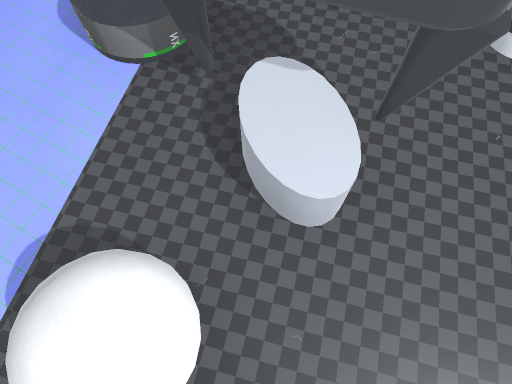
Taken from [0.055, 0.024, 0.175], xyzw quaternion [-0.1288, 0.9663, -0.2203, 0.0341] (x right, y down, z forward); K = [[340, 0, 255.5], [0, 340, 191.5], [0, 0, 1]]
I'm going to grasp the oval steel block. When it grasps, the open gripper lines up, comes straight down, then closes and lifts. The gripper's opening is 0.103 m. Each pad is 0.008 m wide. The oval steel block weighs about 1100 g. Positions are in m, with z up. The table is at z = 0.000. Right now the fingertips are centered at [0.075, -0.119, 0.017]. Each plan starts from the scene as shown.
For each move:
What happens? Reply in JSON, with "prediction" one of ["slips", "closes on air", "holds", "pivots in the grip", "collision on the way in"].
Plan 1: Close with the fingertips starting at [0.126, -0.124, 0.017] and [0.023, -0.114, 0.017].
{"prediction": "slips"}
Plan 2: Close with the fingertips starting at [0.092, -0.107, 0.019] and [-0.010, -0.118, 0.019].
{"prediction": "collision on the way in"}
